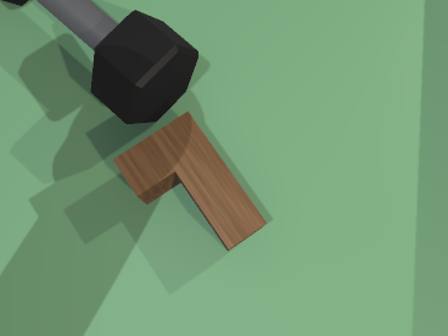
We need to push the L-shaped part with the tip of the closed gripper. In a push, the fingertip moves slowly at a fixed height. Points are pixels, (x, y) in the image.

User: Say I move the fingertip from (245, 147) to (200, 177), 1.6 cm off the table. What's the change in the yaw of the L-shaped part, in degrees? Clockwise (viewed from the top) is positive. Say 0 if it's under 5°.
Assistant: 0
